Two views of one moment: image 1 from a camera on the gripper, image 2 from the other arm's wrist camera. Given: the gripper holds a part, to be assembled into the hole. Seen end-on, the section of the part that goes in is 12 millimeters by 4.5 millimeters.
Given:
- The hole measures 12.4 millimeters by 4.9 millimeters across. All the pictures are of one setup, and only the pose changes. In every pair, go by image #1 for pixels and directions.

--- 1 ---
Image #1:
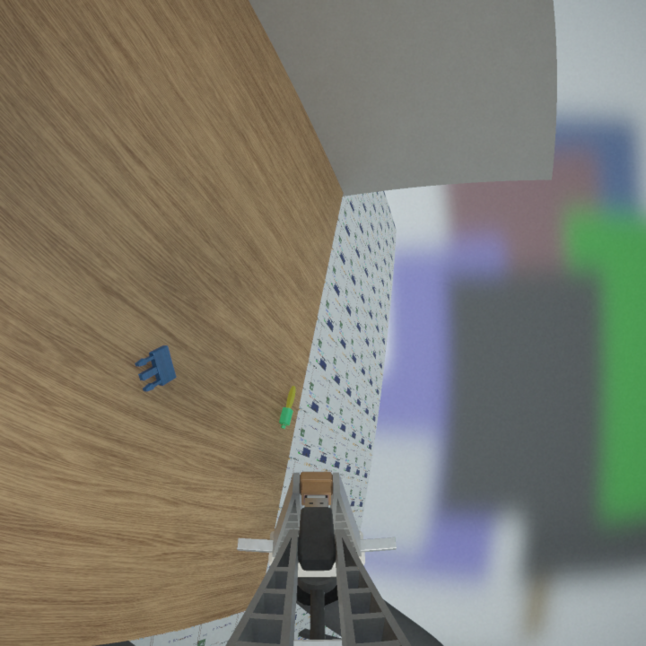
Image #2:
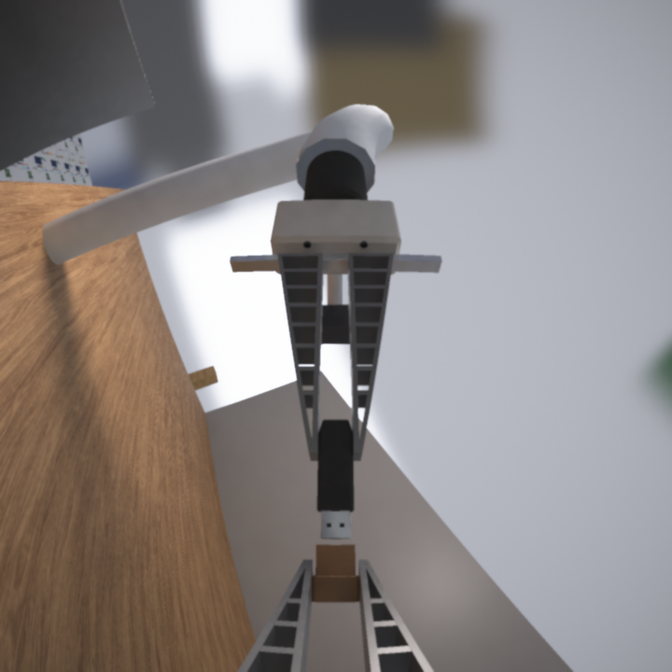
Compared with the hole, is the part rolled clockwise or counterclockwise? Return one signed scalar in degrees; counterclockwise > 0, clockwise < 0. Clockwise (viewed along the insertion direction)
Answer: 0
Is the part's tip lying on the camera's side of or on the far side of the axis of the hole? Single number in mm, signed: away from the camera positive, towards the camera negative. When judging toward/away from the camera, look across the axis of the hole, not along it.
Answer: 0.0
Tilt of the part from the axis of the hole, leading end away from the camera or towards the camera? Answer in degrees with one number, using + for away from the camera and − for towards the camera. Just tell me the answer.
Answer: 0
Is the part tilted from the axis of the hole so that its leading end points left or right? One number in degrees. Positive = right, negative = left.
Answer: 0
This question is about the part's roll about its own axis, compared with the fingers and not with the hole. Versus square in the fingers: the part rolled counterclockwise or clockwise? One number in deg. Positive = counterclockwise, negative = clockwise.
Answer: 0
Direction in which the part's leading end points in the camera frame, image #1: [-0.02, -0.03, 1.00]

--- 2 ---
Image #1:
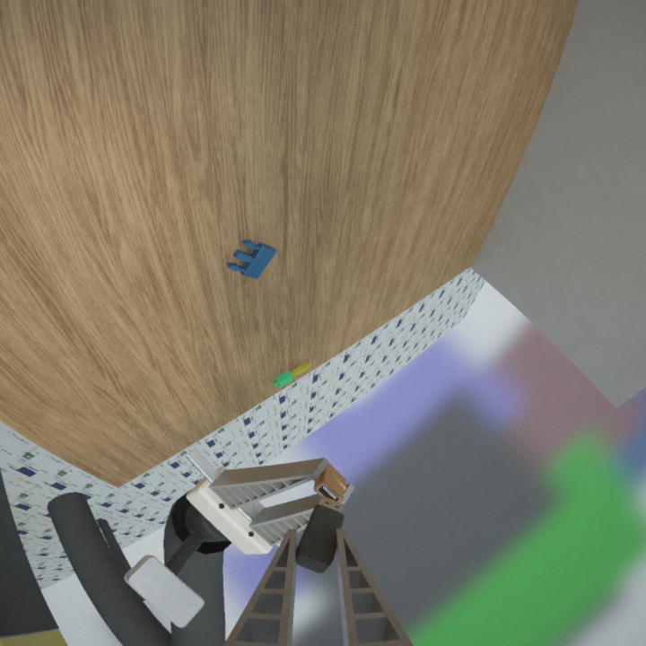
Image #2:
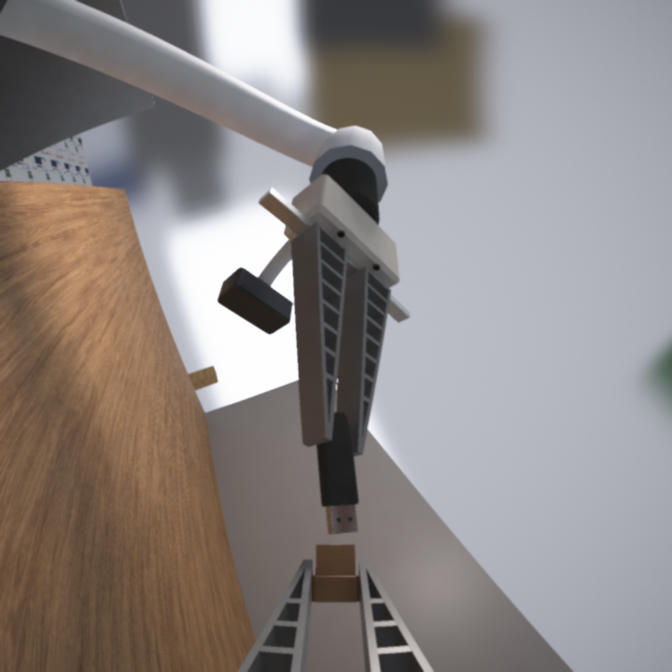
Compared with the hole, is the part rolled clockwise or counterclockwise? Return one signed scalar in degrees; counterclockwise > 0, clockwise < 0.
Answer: 26
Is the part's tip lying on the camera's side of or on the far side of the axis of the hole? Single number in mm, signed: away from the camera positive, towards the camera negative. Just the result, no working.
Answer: 2.3
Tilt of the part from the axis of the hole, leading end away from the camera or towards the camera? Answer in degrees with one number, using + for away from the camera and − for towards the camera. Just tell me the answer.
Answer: 1
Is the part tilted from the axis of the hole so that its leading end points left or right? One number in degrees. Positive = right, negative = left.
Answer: 7
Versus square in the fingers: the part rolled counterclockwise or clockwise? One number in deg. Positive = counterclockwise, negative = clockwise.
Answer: -21
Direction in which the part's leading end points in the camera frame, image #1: [0.17, -0.01, 0.98]

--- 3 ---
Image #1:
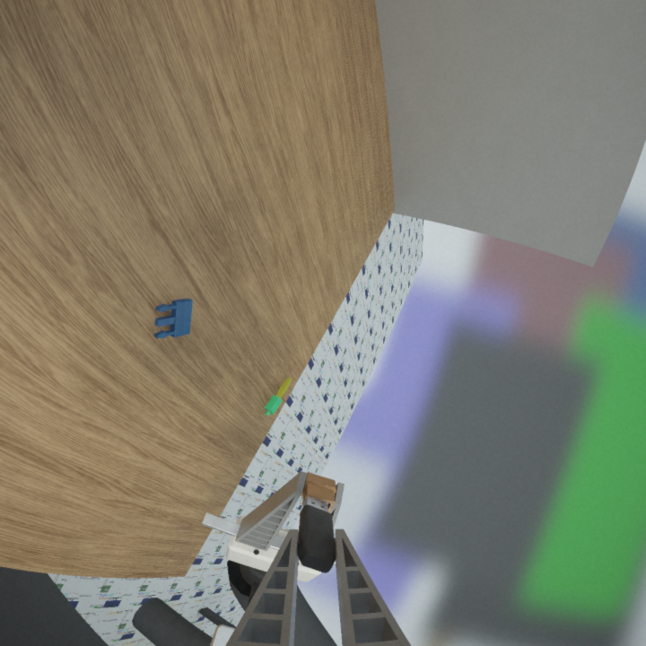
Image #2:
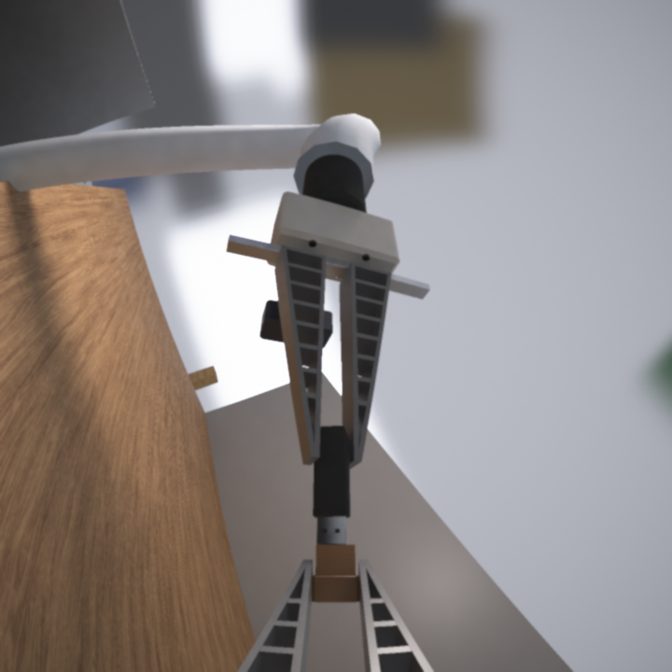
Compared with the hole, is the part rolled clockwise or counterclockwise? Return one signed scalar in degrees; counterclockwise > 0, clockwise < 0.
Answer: -7
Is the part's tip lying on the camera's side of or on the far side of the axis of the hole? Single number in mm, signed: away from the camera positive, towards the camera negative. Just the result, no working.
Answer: -0.6
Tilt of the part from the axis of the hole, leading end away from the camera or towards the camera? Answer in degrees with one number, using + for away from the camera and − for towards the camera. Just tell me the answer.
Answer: 2
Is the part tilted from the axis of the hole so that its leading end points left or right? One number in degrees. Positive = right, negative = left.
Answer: 0
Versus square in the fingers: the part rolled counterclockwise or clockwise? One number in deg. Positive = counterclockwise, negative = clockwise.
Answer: -26
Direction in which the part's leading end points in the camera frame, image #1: [-0.03, 0.00, 1.00]
